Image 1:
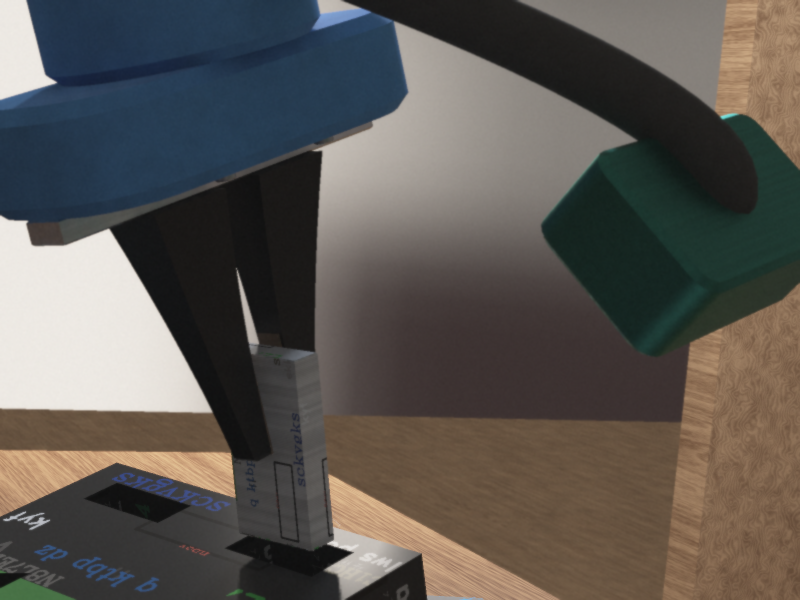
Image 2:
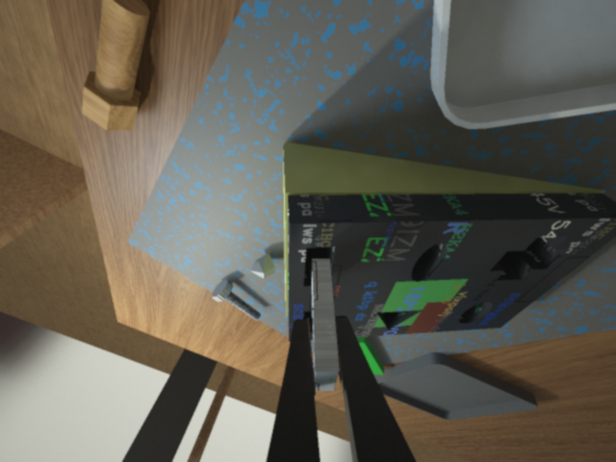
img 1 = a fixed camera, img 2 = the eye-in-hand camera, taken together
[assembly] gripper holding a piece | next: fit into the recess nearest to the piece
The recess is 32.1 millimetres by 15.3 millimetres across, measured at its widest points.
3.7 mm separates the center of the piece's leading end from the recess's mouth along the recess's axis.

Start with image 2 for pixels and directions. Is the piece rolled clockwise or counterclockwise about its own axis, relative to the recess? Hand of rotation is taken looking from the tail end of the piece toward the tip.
Counterclockwise
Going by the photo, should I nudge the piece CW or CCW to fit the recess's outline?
Nudge it 3° CW.
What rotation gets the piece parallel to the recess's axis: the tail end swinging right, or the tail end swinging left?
Right
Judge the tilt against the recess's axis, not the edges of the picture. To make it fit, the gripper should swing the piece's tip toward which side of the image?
Left
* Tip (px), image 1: (286, 537)
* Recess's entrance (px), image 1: (288, 550)
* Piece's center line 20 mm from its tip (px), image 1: (279, 462)
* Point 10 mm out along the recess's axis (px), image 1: (283, 514)
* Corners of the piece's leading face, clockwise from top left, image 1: (239, 534), (261, 523), (334, 540), (312, 551)
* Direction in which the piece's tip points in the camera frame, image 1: [0.07, 0.97, 0.24]
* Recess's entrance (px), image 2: (319, 268)
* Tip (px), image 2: (320, 273)
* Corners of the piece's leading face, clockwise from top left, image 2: (312, 258), (329, 258), (327, 287), (311, 287)
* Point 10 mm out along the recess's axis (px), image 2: (321, 284)
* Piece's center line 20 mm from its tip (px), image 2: (322, 310)
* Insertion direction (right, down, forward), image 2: [-0.09, -0.70, 0.71]
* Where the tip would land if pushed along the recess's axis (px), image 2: (319, 268)
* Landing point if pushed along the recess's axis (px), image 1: (288, 550)
